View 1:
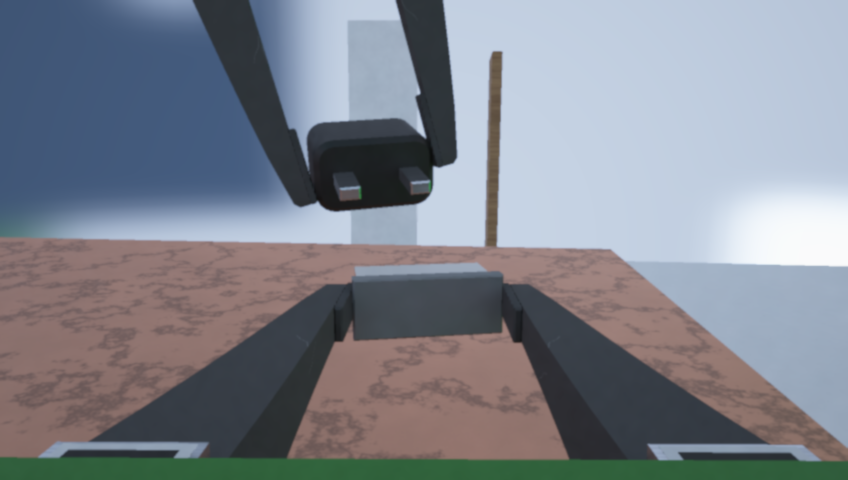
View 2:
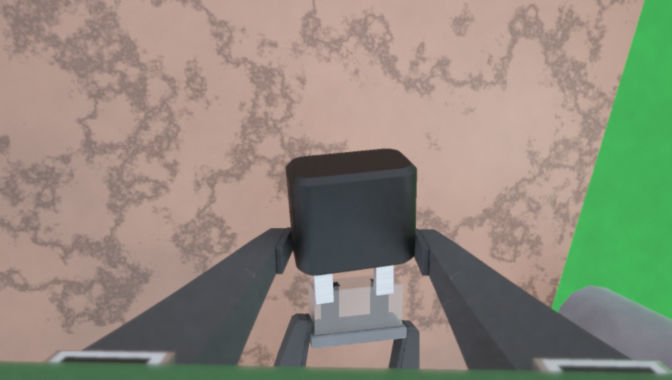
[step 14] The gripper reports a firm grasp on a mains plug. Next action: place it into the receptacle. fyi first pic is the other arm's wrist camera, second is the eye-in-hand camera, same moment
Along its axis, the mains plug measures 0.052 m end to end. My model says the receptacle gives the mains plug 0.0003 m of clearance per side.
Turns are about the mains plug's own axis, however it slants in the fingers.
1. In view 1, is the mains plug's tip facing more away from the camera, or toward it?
Toward
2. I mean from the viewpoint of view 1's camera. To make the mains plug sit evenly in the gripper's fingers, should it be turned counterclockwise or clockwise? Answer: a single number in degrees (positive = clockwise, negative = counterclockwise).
-12
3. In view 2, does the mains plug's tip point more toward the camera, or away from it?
Away
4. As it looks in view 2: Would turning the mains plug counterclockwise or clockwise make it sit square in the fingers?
Clockwise
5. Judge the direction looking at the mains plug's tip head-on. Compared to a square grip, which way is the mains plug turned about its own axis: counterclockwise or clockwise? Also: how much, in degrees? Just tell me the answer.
Clockwise, 12°
